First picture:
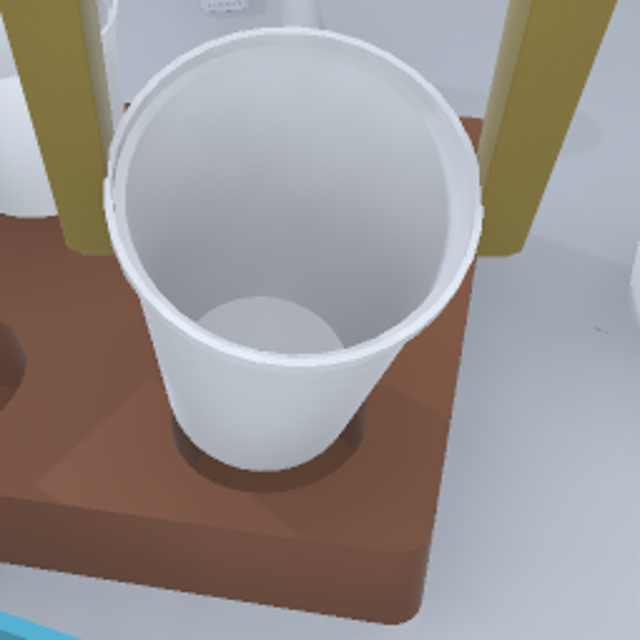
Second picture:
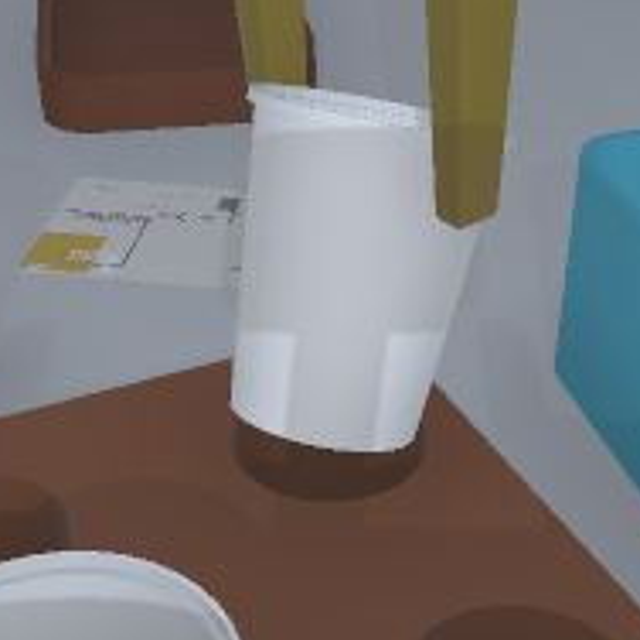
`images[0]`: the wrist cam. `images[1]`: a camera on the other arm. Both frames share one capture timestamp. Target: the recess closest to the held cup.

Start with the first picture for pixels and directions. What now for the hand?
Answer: Swing the held cup's top 7 deg left and 21 deg farther from the camera, pivoting on its tip. Move the held cup 2.3 mm closer to the camera. Then slide it straight in.
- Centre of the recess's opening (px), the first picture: (269, 413)
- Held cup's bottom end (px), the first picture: (262, 380)
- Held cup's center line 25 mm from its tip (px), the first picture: (273, 315)
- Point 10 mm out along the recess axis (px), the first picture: (265, 376)
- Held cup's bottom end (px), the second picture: (322, 417)
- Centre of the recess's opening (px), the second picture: (329, 438)
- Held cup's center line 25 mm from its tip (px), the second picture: (347, 289)
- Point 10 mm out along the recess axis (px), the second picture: (329, 396)
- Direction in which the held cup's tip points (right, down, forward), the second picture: [-0.18, 0.94, 0.31]
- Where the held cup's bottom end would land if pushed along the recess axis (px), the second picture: (322, 445)
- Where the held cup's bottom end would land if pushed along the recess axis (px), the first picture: (264, 405)
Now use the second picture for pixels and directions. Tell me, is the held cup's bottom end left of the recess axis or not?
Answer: Yes
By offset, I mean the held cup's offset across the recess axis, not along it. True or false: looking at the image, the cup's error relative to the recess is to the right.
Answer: False
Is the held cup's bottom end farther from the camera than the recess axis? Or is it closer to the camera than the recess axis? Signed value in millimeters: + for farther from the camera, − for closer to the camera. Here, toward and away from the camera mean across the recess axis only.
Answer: -2.0
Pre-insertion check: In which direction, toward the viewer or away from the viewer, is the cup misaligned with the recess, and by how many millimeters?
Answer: Toward the viewer, 2.0 mm
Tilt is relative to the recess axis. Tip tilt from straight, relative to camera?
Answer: 19° toward the camera.
